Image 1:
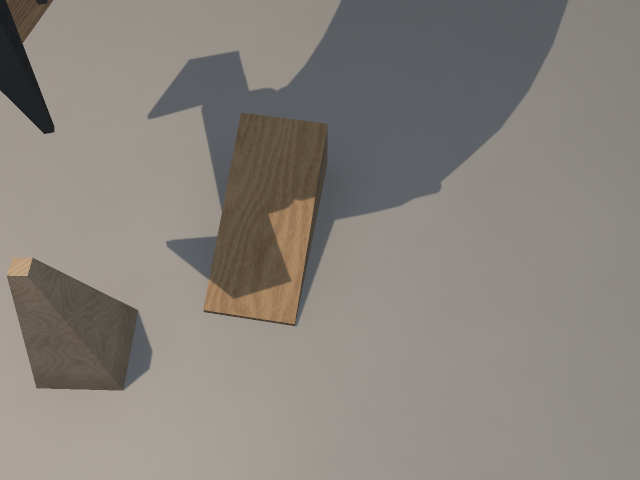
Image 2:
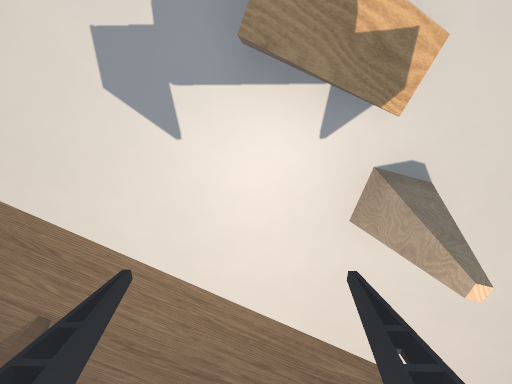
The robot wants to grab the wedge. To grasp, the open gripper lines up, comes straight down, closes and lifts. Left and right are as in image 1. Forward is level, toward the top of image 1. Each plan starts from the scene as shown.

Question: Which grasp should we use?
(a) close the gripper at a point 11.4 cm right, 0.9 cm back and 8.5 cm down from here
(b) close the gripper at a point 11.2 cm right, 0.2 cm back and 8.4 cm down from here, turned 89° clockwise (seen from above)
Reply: (b)

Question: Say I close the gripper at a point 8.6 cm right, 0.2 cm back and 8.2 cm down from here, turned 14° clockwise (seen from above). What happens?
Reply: It slips out as the fingers close.

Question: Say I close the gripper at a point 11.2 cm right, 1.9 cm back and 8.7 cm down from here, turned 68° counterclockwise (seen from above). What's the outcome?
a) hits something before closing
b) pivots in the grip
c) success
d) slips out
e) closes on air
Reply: c

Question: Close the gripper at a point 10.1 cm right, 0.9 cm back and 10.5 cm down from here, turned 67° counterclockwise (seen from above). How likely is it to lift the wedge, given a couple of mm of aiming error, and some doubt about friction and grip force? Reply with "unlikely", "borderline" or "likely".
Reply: likely

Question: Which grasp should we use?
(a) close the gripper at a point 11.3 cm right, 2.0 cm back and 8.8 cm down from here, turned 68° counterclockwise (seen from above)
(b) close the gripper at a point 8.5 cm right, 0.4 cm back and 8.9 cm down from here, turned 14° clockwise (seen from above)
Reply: (a)

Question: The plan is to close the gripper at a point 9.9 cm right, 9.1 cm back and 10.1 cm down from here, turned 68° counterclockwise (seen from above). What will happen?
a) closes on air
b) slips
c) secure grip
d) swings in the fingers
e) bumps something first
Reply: a

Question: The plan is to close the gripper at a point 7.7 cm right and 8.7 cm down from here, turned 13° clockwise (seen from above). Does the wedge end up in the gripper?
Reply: No

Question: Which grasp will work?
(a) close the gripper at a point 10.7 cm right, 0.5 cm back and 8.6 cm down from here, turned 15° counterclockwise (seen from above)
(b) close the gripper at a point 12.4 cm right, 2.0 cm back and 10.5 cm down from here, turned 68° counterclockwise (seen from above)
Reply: (b)

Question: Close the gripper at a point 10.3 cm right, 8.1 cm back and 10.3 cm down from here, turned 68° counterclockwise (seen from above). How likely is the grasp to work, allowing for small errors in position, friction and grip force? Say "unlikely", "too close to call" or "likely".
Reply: too close to call

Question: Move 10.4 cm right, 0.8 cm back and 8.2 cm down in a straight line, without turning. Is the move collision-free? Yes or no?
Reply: Yes
